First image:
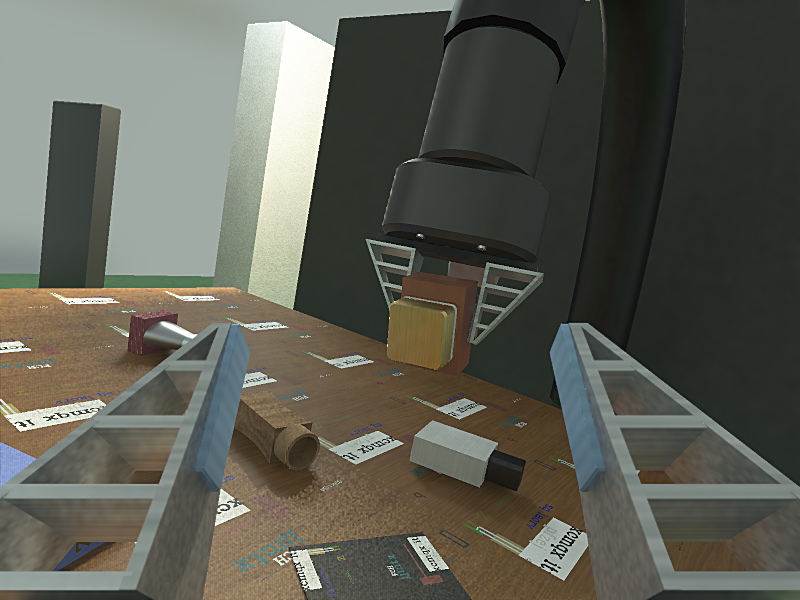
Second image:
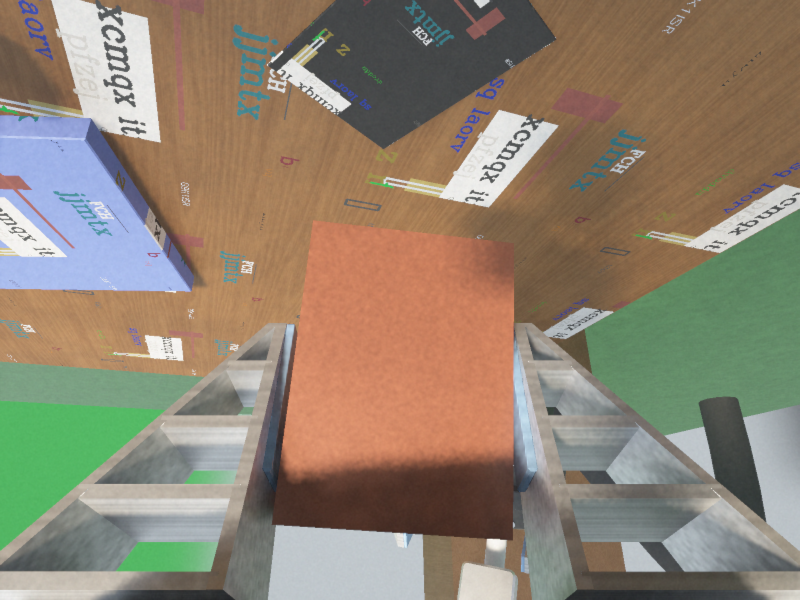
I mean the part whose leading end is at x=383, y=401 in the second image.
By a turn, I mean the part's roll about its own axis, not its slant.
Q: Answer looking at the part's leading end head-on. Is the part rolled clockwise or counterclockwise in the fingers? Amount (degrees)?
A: counterclockwise, 4.1°

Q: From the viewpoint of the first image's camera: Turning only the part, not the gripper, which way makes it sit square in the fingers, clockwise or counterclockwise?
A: clockwise

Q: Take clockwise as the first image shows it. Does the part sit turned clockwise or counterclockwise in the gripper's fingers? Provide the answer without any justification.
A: counterclockwise

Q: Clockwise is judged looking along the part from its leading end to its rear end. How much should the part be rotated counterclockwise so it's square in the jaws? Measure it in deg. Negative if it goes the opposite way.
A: -4.1
